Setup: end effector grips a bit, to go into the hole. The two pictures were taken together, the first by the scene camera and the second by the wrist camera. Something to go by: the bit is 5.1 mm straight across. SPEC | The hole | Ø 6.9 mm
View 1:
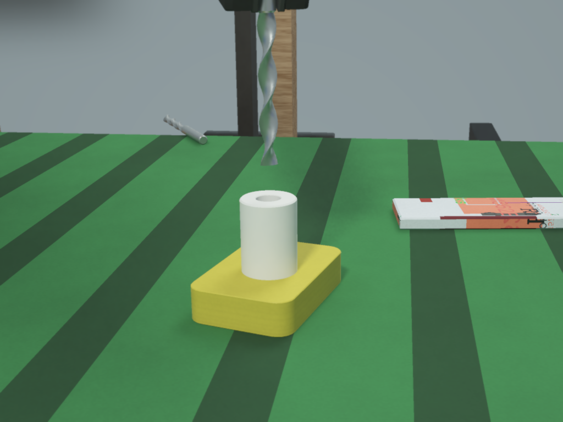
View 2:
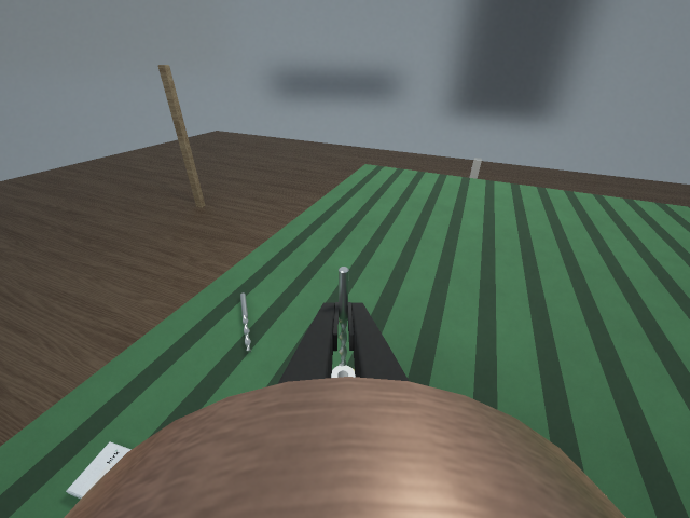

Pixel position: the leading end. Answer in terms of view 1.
x=269, y=164
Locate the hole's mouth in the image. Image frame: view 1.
x=268, y=197
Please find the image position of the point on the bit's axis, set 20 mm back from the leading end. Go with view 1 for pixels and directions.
x=267, y=90
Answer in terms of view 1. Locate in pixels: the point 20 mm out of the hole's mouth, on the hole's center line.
x=266, y=126
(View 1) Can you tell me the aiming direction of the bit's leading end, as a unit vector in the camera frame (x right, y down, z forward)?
[0.01, 0.95, 0.30]
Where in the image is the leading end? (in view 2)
x=342, y=364
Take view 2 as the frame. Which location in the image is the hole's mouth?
x=343, y=375
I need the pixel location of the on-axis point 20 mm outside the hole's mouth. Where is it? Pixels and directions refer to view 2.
x=343, y=354
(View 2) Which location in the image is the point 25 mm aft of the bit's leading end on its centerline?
x=342, y=336
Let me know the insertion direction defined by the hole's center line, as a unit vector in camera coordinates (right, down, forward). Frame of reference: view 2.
[-0.02, 0.85, 0.53]
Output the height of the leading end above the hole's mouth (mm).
9.6
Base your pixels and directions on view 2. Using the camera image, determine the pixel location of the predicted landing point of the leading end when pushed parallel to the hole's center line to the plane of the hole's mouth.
x=342, y=374
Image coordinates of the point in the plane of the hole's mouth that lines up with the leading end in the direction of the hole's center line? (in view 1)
x=269, y=198
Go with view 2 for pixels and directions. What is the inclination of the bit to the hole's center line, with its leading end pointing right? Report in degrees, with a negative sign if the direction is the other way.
0.0
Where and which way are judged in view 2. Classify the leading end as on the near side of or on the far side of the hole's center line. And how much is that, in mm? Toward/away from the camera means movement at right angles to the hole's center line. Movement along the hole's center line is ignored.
0.7 mm to the far side
